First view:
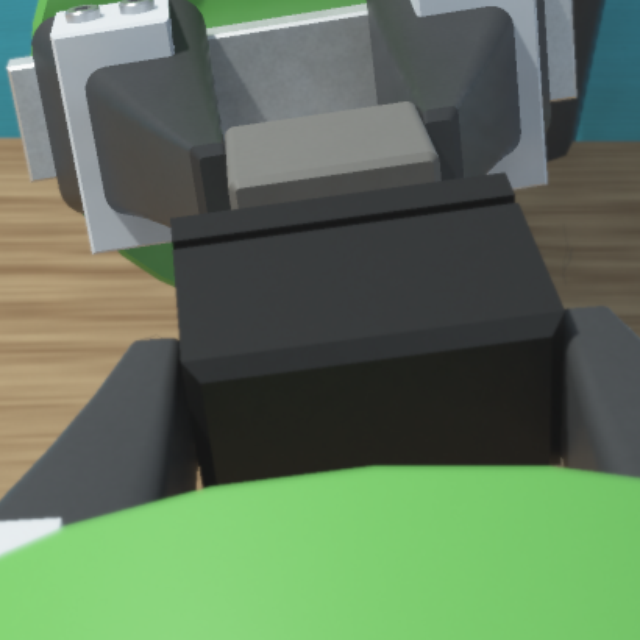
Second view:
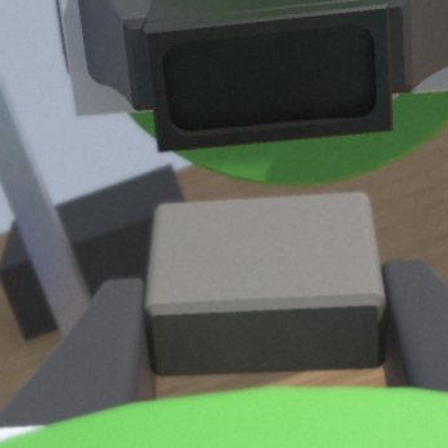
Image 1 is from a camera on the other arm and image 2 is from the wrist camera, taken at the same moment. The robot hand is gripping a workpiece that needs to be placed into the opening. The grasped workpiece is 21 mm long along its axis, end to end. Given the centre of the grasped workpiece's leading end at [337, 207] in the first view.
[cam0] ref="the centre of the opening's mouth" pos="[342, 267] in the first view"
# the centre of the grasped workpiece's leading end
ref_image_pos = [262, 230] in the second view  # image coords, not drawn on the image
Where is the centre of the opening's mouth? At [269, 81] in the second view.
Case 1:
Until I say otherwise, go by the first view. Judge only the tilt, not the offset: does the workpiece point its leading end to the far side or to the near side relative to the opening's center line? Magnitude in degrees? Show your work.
Leading end at [337, 207]
20 mm back along its center line: [323, 151]
If it were straight, that would be at [317, 124]
The difference has a component of 26.2 px to the far side
At about 6.79 px/mm, that's 26.2 / 6.79 = 3.9 mm
Its tail end leans asin(3.9 / 20) = 11° that way, so its leading end points to the near side
Answer: Near side, 11°
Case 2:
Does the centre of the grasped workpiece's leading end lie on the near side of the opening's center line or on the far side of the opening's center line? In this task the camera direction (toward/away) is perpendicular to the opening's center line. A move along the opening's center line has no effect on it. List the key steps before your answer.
The first view: leading end at [337, 207], opening at [342, 267]
The second view: leading end at [262, 230], opening at [269, 81]
Let g be the gap along the axis, d the offset away from the first view's camera, and s the offset to the right in the first view
s ≈ 0.9 mm
In the first view it looks 6.9 mm out along the axis: 0.58 g - 0.82 d = 6.9
In the second view it looks 16.9 mm out along the axis: 0.27 g + 0.95 d - 0.14 s = 16.9
Solving: g = 26.6 mm, d = 10.4 mm
Answer: Far side
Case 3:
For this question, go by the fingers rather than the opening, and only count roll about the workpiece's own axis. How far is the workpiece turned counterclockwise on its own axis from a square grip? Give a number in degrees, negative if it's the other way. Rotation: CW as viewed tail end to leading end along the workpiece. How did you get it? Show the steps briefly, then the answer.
Across its leading end, its midline runs from [240, 221] to [436, 193]
Square in the fingers, that would run from [240, 221] to [436, 193]
So it's rolled about 0°
Answer: 0
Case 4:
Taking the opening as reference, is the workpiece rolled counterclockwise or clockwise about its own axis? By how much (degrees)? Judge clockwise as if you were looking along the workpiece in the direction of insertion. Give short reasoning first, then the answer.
Across its leading end, its midline runs from [240, 221] to [436, 193]
Matched to the opening, that would run from [239, 220] to [436, 195]
So it's rolled about 1° clockwise
Answer: Clockwise, 1°
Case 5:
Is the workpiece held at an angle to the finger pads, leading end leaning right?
No
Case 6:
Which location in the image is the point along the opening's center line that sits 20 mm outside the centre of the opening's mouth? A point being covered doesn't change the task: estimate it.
[318, 163]
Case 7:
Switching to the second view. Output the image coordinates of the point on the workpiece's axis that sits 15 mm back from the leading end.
[264, 307]
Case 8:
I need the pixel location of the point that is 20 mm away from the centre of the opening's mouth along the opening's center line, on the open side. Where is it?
[273, 127]
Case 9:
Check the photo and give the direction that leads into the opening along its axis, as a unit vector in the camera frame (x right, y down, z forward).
[0.10, -0.41, 0.91]
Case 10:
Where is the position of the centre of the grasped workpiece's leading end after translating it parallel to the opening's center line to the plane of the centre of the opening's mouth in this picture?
[258, 156]
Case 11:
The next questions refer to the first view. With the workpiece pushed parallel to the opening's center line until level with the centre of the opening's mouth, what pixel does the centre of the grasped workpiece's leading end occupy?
[371, 345]
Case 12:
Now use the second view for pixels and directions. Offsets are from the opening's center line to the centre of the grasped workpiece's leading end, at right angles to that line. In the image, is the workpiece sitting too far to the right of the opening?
No
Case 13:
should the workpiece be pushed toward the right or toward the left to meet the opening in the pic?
toward the right
